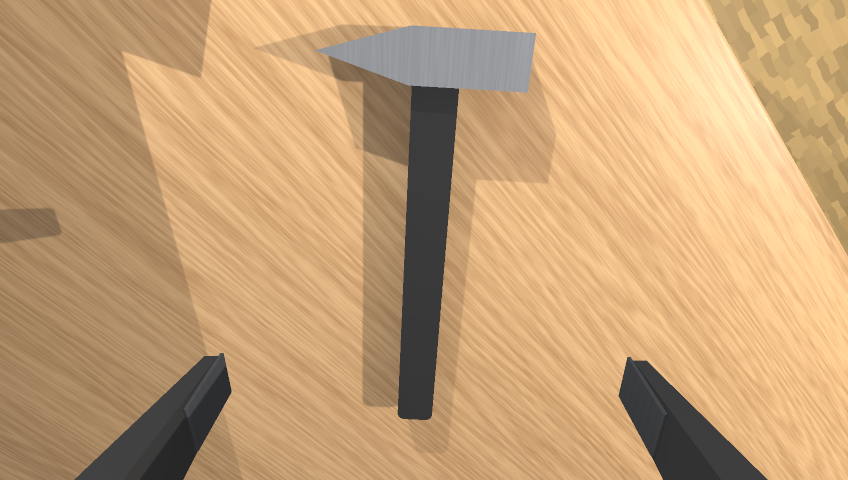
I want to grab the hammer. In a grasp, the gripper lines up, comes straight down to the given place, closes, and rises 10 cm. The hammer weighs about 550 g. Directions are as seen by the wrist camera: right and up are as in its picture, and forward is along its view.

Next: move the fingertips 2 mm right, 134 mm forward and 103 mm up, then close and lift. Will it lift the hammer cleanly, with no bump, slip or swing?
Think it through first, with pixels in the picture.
Open fingertips: [336, 117] and [520, 118]
Their height above the table: 6 mm
Way in: clear.
The fingers overlap it by 14 mm from their tips.
Width at the pads: 25 mm
Once gripped, the pads press on it head-on.
Weight: about 550 g
Center of mass: [441, 89], 17 mm horizontally from the middle of where it's gripped
The pads can hold that.
Answer: Yes.
